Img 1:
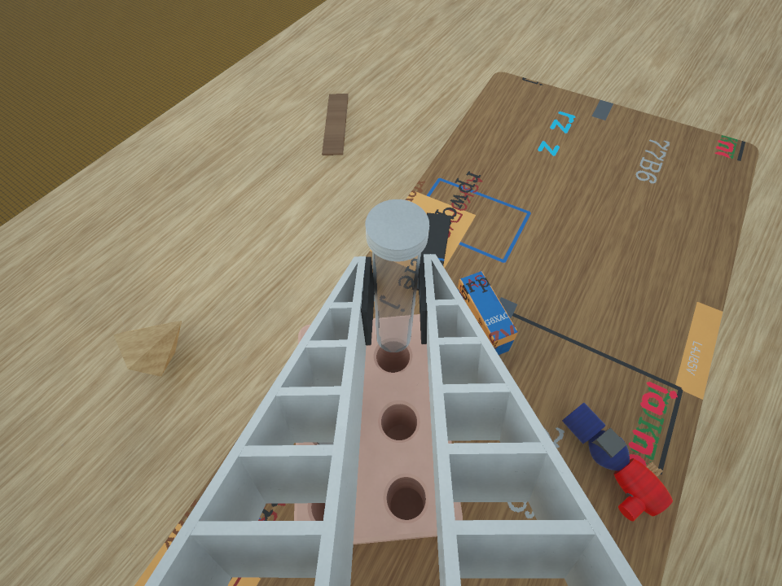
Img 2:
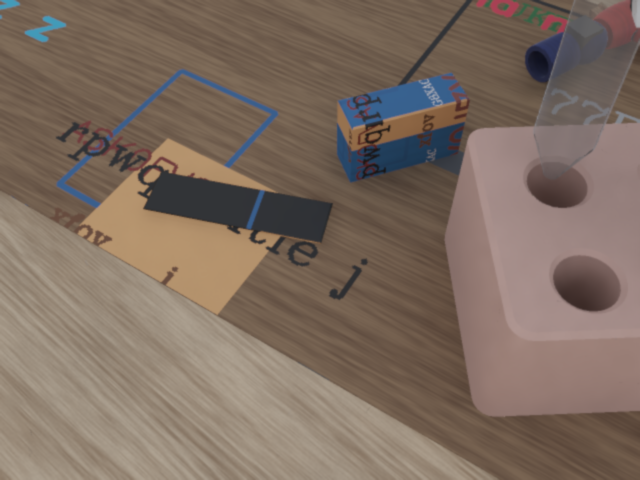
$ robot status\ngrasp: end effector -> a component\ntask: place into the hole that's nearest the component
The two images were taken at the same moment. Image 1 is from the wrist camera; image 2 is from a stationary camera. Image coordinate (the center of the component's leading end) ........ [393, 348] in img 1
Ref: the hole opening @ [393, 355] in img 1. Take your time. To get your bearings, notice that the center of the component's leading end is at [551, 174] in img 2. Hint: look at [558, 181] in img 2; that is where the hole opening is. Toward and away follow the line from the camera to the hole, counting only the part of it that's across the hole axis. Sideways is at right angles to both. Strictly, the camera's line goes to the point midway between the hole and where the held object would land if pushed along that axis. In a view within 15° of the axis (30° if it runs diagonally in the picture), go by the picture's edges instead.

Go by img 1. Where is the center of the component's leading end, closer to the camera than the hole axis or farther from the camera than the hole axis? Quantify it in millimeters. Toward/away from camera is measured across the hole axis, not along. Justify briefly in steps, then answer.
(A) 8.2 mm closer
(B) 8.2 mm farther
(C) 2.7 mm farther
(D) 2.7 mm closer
Img 1: bottom at [393, 348], hole at [393, 355]
Img 2: bottom at [551, 174], hole at [558, 181]
Let g be the gap along the axis, d the offset away from img 1's camera, and s the offset to the right in img 1
s ≈ 0.4 mm
In img 1 it looks 3.5 mm out along the axis: 0.37 g + 0.93 d = 3.5
In img 2 it looks 1.2 mm out along the axis: 0.68 g - 0.36 d + 0.63 s = 1.2
Solving: g = 2.8 mm, d = 2.7 mm
So: C
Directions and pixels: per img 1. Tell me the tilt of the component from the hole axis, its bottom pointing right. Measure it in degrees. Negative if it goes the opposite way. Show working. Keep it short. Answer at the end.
Bottom at [393, 348]
50 mm back along its center line: [394, 299]
If it were straight, that would be at [388, 300]
The difference has a component of 6.0 px right
At about 2.52 px/mm, that's 6.0 / 2.52 = 2.4 mm
Its top leans asin(2.4 / 50) = 3° that way, so its bottom points left
So: -3
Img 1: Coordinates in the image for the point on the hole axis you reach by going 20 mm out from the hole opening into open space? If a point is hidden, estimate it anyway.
[391, 339]
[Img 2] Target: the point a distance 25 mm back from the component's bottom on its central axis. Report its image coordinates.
[576, 104]
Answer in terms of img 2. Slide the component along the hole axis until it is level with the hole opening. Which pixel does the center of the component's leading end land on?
[548, 180]
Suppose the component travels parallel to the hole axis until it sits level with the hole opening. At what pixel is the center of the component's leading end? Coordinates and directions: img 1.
[393, 350]
